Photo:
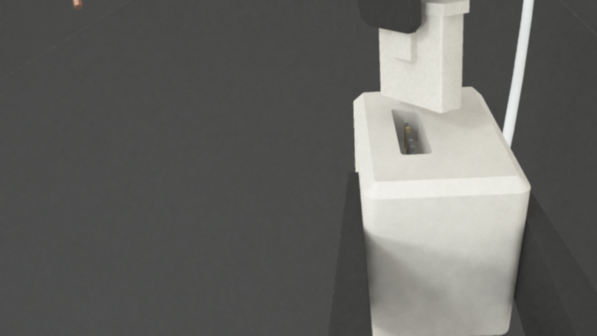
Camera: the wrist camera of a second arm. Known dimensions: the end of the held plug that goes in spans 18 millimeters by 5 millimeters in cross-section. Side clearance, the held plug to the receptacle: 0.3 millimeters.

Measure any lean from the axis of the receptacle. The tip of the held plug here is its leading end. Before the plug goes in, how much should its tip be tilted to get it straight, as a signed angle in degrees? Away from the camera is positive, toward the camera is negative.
+10°

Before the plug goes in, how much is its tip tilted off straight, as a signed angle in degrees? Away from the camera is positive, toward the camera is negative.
-10°

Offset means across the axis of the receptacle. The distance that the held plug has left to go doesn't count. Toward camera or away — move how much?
3 mm toward the camera.

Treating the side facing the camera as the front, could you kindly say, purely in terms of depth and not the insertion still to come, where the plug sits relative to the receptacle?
Behind it

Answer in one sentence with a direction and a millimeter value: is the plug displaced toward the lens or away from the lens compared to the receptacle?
It is displaced 3 mm away from the lens.

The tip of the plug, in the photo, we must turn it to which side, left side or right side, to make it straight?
left

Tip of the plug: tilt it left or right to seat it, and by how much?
Left by 2°

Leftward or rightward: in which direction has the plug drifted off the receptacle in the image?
Rightward
